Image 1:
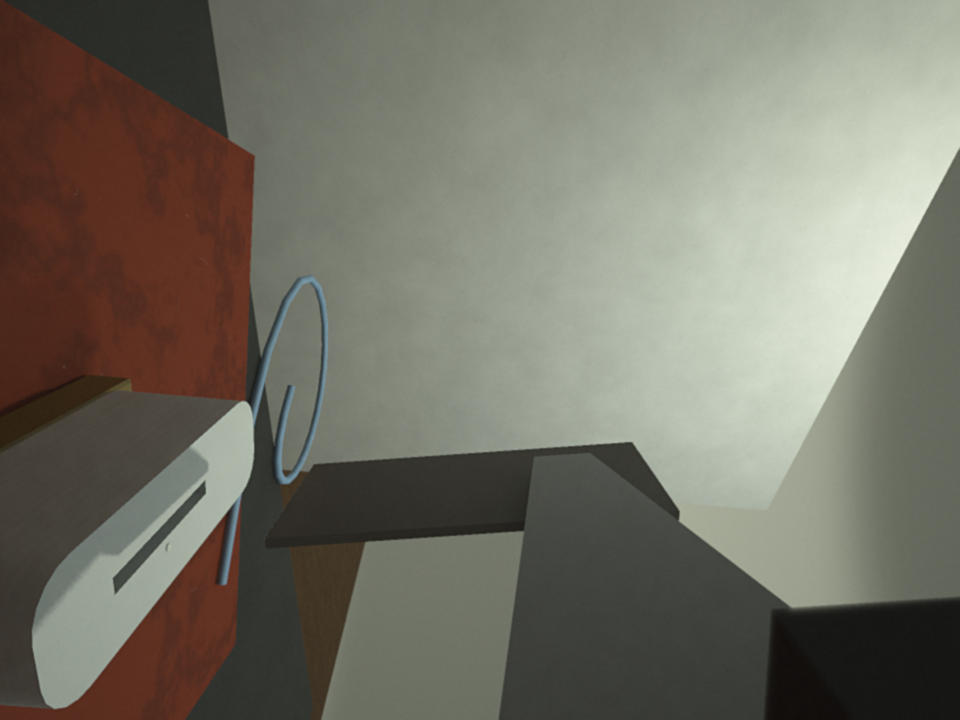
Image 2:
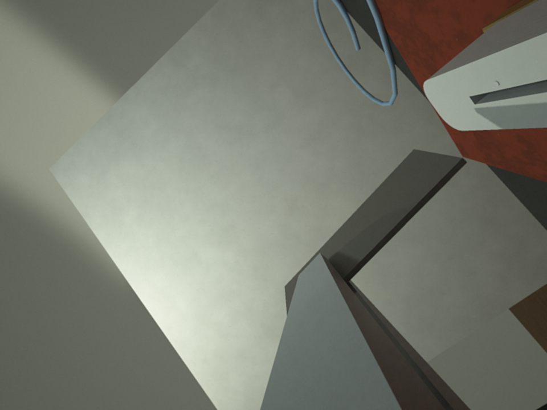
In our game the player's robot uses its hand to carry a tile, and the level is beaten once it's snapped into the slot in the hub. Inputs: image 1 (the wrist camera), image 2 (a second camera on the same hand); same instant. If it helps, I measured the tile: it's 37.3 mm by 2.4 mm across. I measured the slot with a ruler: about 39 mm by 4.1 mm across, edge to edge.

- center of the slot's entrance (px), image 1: (166, 529)
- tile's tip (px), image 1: (292, 500)
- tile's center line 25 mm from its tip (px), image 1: (392, 494)
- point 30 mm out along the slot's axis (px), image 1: (293, 539)
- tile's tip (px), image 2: (436, 154)
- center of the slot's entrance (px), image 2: (504, 94)
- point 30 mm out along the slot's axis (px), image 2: (432, 150)
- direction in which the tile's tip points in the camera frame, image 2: [0.64, -0.74, -0.19]
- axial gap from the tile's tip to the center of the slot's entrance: 27.1 mm
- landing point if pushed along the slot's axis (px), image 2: (497, 108)
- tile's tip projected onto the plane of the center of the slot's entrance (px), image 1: (182, 491)

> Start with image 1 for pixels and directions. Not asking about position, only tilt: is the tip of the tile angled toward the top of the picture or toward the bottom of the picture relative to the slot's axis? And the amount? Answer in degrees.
8 deg down

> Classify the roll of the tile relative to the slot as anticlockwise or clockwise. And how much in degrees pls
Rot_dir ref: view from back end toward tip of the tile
3 deg clockwise

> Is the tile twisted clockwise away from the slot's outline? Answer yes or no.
Yes

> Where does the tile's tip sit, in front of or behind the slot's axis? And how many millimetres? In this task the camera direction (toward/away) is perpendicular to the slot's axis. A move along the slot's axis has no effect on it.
3.8 mm behind

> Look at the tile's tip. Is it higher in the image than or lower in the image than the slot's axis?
higher

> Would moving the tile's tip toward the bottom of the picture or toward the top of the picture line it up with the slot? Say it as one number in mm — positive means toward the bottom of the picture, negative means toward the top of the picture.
9.0

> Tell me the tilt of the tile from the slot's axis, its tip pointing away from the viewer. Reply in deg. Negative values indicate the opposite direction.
5

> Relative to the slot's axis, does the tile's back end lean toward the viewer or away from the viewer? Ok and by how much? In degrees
5 deg toward

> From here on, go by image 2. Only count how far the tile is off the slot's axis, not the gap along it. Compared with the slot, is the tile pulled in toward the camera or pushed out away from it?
Pushed out
